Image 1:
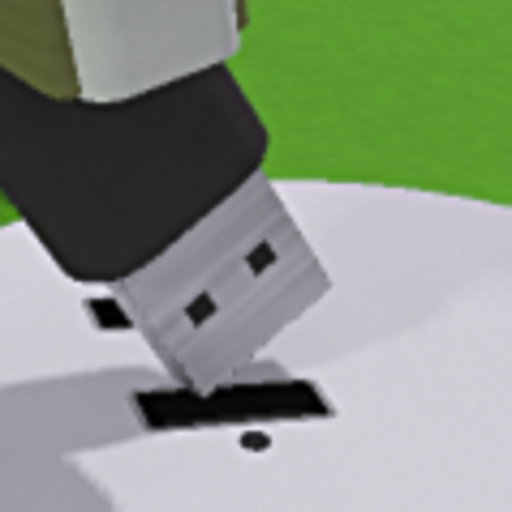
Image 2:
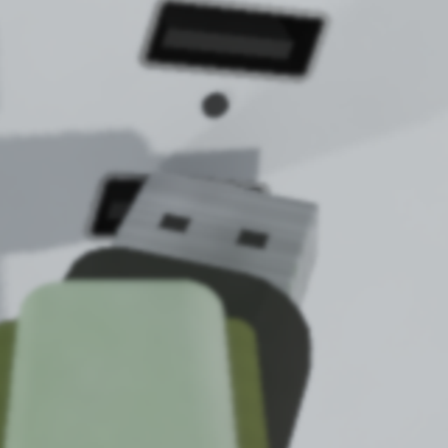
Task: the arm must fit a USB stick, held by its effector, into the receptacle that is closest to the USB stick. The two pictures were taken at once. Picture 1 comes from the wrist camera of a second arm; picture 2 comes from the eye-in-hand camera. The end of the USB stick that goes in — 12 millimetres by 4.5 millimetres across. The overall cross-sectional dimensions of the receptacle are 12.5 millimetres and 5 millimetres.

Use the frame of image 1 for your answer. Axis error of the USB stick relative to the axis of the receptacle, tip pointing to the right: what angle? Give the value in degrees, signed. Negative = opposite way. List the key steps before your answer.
Tip at (253, 333)
10 mm back along its center line: (182, 227)
If it were straight, that would be at (265, 199)
The difference has a component of 80.5 px to the left
At about 15.53 px/mm, that's 80.5 / 15.53 = 5.2 mm
Its back end leans asin(5.2 / 10) = 31° that way, so its tip points to the right
So: 31

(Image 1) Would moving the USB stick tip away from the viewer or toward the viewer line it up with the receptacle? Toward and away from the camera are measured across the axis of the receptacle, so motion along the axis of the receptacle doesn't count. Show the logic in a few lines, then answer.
Image 1: tip at (253, 333), receptacle at (231, 404)
Image 2: tip at (233, 213), receptacle at (178, 211)
Let g be the gap along the axis, d the offset away from image 1's camera, and s the offset to the right in image 1
s ≈ 1.0 mm
In image 1 it looks 5.0 mm out along the axis: 0.87 g + 0.49 d = 5.0
In image 2 it looks 1.6 mm out along the axis: 0.7 g - 0.43 d + 0.57 s = 1.6
Solving: g = 3.7 mm, d = 3.6 mm
So: Toward

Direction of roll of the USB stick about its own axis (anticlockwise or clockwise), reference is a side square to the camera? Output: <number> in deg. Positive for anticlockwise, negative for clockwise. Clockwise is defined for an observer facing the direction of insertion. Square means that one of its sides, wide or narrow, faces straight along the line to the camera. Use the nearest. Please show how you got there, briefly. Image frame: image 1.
Across its tip, its midline runs from (188, 390) to (318, 277)
Square to the camera, that would run from (179, 380) to (328, 285)
So it's rolled about 15° anticlockwise
So: 15

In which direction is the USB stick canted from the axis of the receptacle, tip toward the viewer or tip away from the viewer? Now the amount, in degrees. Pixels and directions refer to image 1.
Away, 13 deg

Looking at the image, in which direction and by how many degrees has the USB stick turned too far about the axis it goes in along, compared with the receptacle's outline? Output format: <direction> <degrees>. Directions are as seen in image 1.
counterclockwise 16

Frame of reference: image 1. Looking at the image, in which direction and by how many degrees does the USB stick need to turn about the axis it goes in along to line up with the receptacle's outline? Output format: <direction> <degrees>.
clockwise 16
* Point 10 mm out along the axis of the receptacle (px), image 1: (243, 271)
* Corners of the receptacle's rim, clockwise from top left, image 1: (132, 393), (308, 380), (331, 415), (150, 429)
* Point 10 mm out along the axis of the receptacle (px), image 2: (220, 316)
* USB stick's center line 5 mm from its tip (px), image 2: (215, 255)
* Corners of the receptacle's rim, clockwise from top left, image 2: (106, 177), (266, 188), (246, 243), (88, 235)
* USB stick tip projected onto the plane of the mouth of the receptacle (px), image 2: (217, 178)
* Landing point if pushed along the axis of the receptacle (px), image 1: (249, 380)

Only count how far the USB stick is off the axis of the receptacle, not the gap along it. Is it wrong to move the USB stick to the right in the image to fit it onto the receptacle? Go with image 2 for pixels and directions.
Yes

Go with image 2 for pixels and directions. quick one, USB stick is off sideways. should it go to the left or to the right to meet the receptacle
to the left
